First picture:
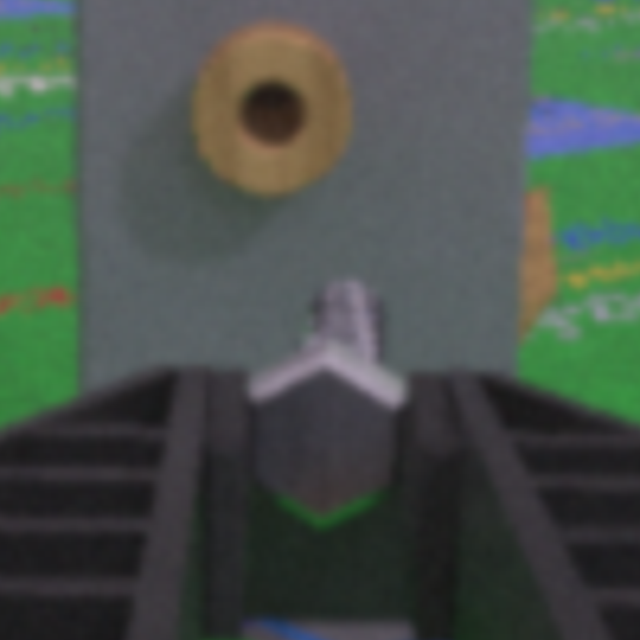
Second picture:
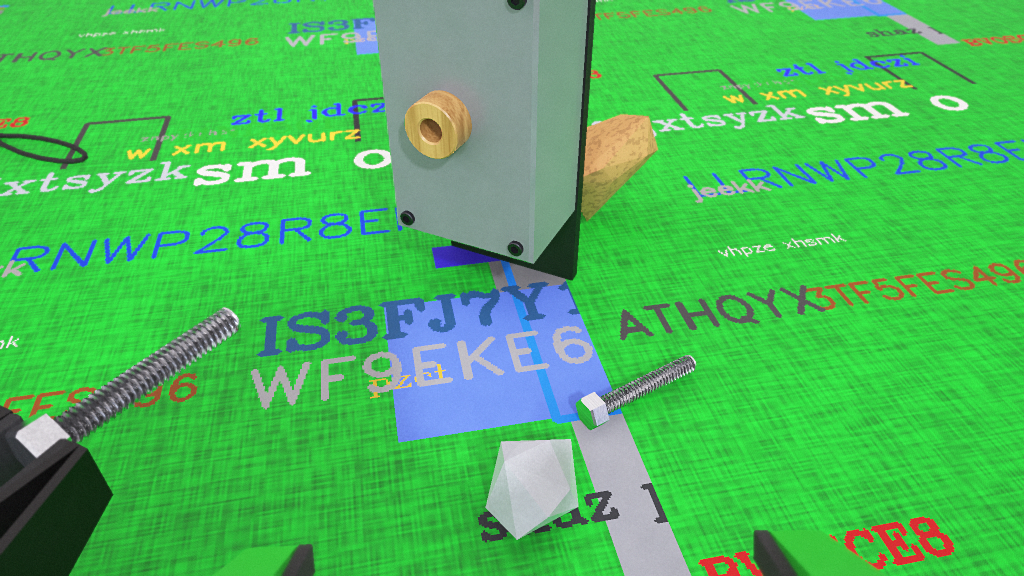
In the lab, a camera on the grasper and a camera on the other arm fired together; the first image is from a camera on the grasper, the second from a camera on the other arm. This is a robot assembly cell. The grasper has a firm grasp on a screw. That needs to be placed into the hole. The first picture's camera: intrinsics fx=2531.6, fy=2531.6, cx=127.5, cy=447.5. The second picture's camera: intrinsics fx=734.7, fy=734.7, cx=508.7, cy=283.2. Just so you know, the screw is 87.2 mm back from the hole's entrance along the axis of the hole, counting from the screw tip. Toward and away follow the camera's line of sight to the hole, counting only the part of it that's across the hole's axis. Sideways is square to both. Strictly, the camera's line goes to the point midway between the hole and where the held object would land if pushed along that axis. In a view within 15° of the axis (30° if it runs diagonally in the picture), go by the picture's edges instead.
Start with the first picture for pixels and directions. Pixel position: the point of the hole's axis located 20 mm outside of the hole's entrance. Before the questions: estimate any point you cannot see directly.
(272, 149)
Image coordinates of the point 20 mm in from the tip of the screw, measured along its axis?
(337, 369)
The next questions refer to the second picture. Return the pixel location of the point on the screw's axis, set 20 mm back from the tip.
(146, 376)
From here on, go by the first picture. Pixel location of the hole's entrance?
(271, 115)
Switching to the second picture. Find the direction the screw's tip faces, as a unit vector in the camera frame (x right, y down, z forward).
[0.49, -0.48, 0.72]
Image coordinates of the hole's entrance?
(430, 131)
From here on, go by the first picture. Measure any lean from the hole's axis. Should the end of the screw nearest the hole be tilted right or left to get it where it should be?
left
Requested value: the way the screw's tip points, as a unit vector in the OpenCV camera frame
[0.12, -0.22, 0.97]
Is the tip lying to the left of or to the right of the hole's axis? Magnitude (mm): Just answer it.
5.6 mm right
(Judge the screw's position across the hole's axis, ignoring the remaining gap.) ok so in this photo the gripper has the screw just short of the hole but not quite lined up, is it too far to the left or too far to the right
too far to the right
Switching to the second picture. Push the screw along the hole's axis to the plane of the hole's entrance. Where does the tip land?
(446, 137)
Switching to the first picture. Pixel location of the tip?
(346, 318)
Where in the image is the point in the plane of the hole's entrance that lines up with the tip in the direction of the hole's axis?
(322, 120)
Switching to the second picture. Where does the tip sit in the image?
(231, 319)
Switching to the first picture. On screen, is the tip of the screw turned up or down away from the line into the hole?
down
